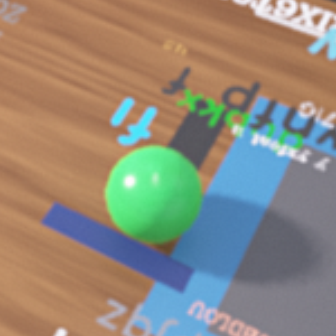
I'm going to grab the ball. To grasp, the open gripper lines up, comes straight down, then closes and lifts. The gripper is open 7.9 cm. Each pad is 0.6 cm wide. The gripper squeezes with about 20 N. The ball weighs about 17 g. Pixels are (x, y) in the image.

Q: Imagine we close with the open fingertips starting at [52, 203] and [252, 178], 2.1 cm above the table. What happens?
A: It's held firmly, and lifts cleanly.
